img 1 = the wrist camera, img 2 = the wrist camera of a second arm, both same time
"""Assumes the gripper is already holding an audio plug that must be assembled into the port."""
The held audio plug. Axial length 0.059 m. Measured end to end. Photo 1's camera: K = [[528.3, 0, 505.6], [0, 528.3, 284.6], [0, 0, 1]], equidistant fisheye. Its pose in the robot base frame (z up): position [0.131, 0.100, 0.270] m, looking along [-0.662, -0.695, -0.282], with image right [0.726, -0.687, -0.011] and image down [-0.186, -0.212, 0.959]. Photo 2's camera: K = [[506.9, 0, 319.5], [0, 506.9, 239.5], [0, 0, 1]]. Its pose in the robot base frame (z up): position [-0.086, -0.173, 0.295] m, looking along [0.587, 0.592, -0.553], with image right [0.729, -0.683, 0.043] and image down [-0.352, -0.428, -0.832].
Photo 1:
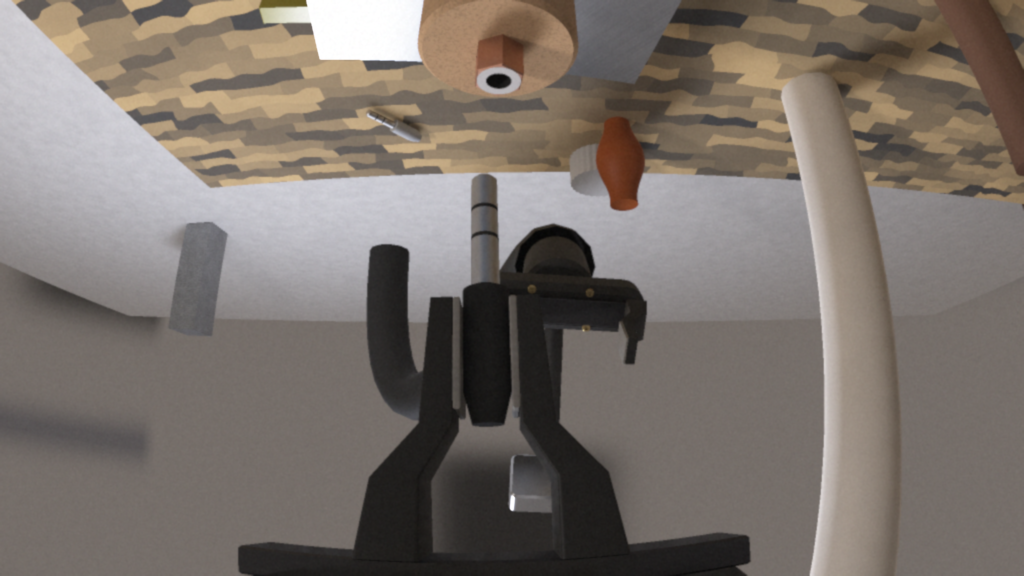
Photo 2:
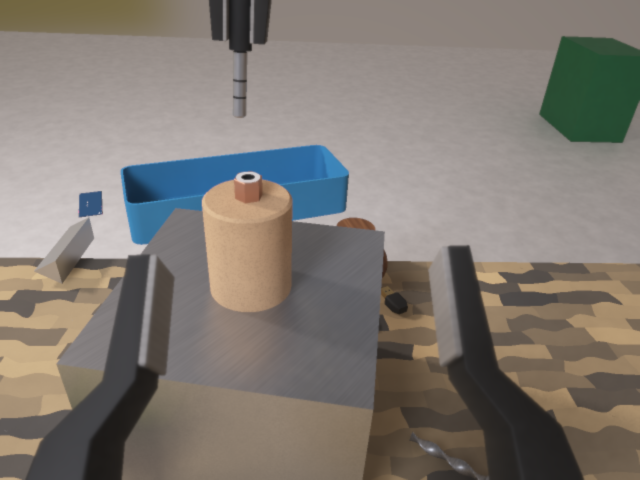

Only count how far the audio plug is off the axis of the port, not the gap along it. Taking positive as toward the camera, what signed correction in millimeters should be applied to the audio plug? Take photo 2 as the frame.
+1.0 mm

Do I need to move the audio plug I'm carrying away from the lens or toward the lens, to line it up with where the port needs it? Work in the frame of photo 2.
I need to move it toward the lens.

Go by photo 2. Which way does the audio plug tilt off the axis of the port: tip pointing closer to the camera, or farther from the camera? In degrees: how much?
6 degrees closer

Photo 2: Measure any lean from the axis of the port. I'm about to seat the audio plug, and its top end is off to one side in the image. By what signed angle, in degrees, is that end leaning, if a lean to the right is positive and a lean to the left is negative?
3°

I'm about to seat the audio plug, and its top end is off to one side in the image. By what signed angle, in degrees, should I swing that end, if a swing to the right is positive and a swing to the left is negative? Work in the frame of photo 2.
-3°

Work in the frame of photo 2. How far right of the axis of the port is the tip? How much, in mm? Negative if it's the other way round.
-2.9

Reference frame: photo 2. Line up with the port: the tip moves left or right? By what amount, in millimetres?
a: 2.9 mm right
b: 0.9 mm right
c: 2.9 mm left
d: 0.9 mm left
a

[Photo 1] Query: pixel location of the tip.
(484, 178)

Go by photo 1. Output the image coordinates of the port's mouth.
(498, 81)

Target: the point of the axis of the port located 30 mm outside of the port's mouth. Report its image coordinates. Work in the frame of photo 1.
(496, 175)

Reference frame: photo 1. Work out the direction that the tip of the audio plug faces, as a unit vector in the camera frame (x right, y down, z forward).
[-0.03, -0.92, 0.39]

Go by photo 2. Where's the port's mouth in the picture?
(248, 177)

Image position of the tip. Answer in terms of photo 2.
(239, 117)

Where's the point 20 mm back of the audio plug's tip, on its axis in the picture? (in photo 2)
(240, 73)

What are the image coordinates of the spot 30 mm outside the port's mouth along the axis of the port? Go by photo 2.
(245, 119)

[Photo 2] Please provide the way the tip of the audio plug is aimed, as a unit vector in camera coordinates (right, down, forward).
[-0.08, 0.89, 0.45]

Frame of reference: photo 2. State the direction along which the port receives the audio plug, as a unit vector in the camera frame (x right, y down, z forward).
[-0.04, 0.83, 0.55]

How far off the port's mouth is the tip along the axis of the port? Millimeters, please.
31.1 mm

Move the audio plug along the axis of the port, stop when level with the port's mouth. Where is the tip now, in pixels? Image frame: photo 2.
(242, 176)

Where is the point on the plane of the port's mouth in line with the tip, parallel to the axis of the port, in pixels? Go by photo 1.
(487, 79)
